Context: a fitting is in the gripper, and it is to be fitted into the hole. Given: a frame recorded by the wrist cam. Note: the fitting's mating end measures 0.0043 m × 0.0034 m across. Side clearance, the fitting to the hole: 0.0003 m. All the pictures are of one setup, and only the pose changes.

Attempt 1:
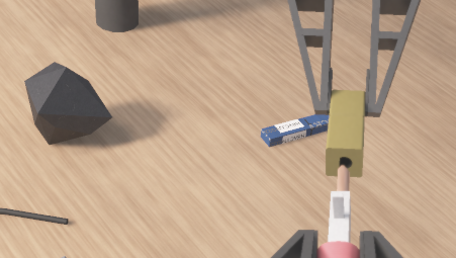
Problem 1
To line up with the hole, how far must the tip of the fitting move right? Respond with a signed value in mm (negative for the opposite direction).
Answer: 0.4

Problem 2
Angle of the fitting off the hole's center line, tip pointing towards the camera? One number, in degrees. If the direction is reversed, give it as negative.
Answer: -0.1

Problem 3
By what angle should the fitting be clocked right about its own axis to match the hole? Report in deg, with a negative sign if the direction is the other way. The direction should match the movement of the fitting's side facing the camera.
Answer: 3.7
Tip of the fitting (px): (342, 167)
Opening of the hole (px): (344, 162)
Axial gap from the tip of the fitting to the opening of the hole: 7.4 mm

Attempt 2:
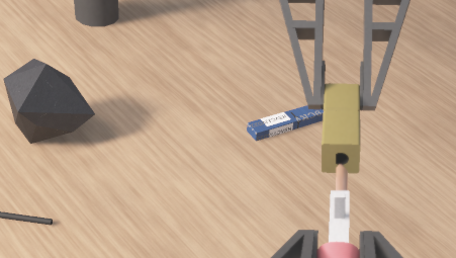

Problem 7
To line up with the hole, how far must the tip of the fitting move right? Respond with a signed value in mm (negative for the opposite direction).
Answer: 0.0

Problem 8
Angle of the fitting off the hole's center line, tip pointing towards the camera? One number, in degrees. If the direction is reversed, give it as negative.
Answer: 0.0

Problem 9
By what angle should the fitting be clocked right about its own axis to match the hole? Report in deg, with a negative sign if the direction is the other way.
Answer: 0.0
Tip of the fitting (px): (340, 166)
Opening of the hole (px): (340, 158)
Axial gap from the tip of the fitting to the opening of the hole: 3.4 mm

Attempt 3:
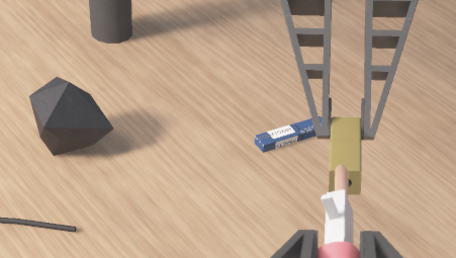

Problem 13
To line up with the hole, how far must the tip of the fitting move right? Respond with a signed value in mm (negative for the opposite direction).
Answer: 1.4

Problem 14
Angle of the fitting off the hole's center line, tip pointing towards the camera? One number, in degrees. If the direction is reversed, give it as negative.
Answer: 0.0

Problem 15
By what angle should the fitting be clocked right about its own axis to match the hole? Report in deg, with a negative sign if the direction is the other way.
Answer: 16.6
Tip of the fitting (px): (341, 166)
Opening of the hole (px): (344, 182)
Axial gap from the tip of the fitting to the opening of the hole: 27.3 mm

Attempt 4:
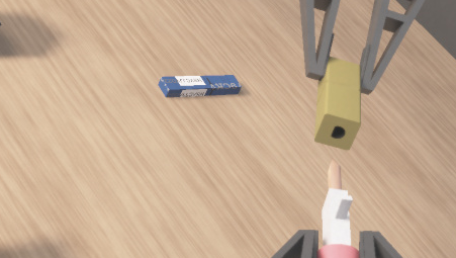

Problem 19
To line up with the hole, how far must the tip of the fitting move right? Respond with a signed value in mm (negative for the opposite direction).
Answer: 1.0

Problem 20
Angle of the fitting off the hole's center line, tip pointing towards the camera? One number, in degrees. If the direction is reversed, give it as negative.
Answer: 3.5

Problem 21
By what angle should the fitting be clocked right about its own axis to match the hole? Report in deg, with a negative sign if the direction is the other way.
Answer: 5.4
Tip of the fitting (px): (333, 162)
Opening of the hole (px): (337, 132)
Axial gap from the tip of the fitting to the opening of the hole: 9.8 mm

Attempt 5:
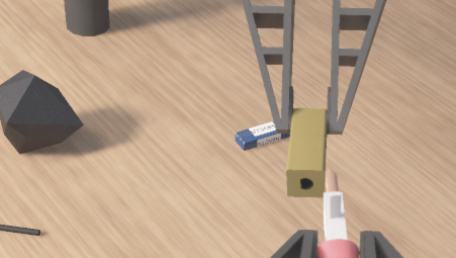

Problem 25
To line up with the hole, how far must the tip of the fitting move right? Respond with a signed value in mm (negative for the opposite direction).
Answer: -7.0

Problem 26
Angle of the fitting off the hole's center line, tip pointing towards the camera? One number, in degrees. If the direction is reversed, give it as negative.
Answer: -4.1

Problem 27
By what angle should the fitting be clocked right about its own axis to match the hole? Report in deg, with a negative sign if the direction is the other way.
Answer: 0.0
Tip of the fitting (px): (329, 171)
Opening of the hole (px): (305, 183)
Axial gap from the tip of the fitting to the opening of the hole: 2.1 mm

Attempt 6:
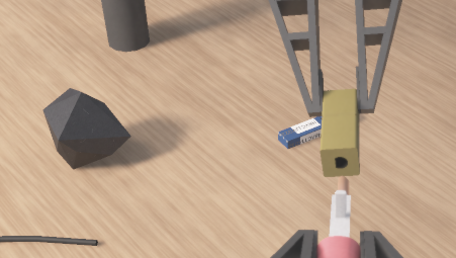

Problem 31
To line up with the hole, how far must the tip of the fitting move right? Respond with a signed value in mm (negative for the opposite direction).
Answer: -0.8

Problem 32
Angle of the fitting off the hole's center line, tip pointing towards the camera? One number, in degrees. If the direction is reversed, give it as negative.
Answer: -8.8

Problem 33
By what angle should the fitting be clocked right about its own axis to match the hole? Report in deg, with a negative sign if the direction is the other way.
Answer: -6.2
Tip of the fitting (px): (342, 178)
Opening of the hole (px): (340, 162)
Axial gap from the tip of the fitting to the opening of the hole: 8.3 mm

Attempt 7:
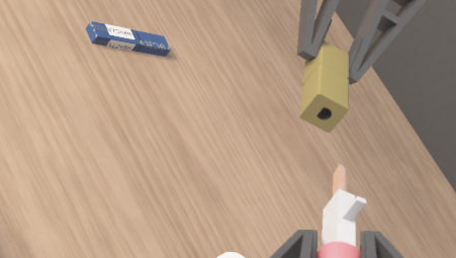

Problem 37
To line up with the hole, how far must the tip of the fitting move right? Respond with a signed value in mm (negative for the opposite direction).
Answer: -5.4

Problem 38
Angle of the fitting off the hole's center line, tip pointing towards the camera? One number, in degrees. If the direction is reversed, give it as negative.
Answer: 0.0

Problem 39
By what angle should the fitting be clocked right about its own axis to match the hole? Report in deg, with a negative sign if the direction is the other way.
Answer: 5.5
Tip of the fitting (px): (339, 166)
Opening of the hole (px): (324, 113)
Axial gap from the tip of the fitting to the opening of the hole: 19.8 mm

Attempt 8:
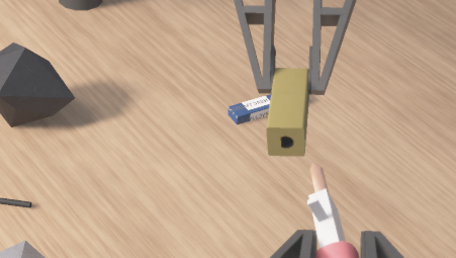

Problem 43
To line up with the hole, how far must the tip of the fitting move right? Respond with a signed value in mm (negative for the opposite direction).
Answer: -9.1

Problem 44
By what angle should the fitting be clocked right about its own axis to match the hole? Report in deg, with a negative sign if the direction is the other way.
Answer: 21.1
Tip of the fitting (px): (314, 165)
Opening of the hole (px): (285, 142)
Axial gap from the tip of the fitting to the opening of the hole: 10.3 mm
